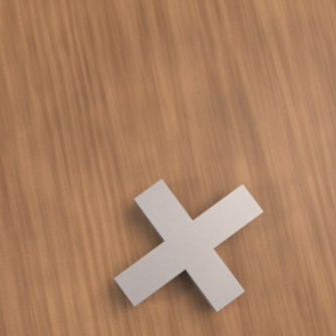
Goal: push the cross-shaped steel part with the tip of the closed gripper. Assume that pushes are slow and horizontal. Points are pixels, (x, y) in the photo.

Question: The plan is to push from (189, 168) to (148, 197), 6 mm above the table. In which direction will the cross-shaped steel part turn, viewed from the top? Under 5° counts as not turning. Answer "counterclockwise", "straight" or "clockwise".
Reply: counterclockwise
